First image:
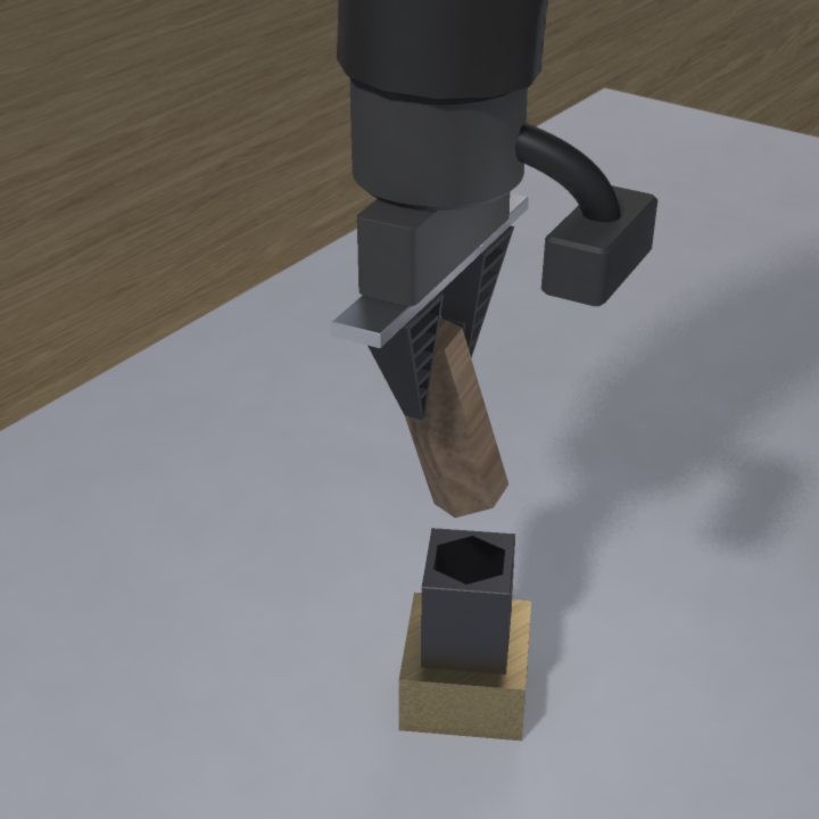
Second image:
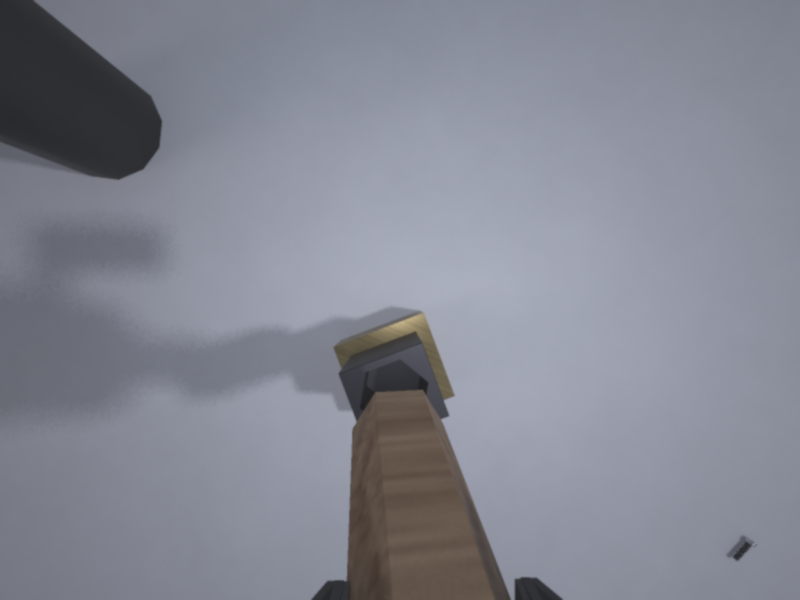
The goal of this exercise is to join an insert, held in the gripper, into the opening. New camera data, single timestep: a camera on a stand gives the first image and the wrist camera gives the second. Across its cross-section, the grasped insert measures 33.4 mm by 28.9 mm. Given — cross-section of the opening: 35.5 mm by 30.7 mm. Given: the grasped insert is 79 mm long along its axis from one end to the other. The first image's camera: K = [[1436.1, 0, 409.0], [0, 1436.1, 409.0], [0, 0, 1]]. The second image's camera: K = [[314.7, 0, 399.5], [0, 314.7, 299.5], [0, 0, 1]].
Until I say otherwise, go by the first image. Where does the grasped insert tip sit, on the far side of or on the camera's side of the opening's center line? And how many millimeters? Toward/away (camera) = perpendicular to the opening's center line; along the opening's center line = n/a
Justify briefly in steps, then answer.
The first image: tip at (471, 494), opening at (469, 559)
The second image: tip at (398, 426), opening at (394, 395)
Let g be the gap along the axis, d the offset away from the first image's camera, and s the offset to the right in the first image
s ≈ -0.1 mm
In the first image it looks 28.0 mm out along the axis: 0.79 g + 0.62 d = 28.0
In the second image it looks 1.6 mm across the axis (right is positive): -0.91 d - 0.41 s = 1.6
Solving: g = 36.8 mm, d = -1.7 mm
=> camera's side, 1.7 mm

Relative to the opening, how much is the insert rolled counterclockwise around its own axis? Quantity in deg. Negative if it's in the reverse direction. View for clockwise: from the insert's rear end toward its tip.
-21

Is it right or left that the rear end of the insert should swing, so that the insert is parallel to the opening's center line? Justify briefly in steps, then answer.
Tip at (471, 494)
50 mm back along its center line: (440, 397)
If it were straight, that would be at (474, 395)
The difference has a component of 33.6 px left
At about 2.43 px/mm, that's 33.6 / 2.43 = 13.8 mm
Its rear end leans asin(13.8 / 50) = 16° that way, so its tip points right
=> right

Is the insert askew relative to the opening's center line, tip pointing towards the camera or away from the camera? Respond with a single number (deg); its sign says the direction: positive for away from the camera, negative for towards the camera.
-1

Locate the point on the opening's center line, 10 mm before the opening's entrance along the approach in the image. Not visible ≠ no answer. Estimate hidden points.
(470, 541)

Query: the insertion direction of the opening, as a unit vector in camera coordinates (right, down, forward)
[0.00, 0.85, 0.53]

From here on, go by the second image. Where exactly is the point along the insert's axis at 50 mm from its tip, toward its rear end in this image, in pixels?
(425, 579)

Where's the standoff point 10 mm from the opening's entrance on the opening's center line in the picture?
(394, 402)

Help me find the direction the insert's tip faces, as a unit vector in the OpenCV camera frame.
[-0.12, -0.27, 0.95]

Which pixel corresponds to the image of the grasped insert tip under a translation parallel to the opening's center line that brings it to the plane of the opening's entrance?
(397, 394)

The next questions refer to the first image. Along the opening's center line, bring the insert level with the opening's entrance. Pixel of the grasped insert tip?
(469, 562)

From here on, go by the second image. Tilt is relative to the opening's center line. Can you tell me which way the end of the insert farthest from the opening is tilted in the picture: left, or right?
Right

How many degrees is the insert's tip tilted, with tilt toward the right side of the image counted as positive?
-6°

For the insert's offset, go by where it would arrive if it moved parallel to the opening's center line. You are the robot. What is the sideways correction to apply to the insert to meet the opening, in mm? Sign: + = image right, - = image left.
-1.6 mm
